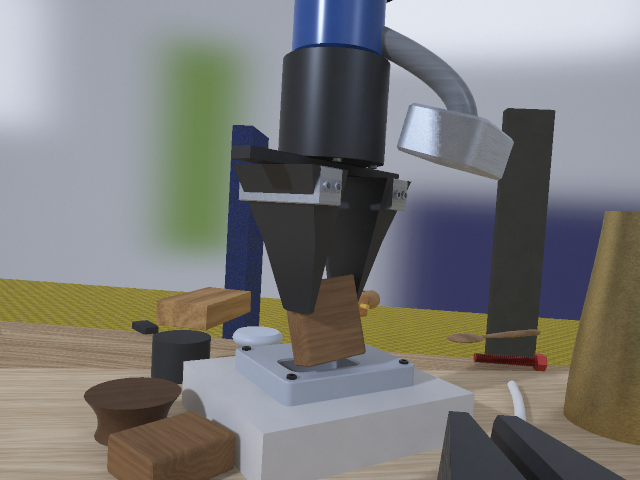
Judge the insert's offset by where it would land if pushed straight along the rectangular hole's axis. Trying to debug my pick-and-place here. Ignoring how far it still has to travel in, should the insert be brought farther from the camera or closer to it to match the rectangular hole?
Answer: Farther
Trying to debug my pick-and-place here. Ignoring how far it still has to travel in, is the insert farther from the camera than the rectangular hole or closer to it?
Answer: Closer
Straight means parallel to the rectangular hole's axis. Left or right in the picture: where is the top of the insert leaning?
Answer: Left
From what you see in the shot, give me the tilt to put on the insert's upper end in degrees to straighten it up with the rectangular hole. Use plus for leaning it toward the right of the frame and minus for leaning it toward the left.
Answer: 12°
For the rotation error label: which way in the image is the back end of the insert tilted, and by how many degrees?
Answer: Left, 12°
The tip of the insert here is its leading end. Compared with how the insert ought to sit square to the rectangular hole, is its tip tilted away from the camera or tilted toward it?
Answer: Toward it
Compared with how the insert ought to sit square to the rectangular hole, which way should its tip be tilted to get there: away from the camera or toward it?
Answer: Away from the camera
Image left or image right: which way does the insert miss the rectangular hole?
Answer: Image right
